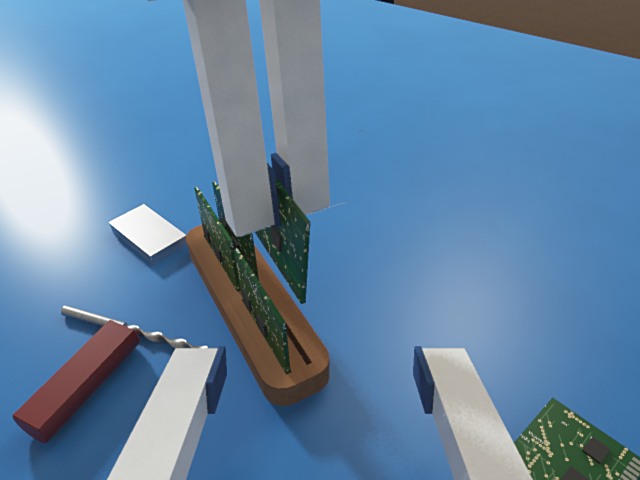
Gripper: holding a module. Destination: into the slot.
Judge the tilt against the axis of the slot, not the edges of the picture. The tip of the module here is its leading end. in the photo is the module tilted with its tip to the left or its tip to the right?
left
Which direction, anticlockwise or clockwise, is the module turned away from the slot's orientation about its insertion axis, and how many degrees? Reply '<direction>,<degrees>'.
clockwise,2
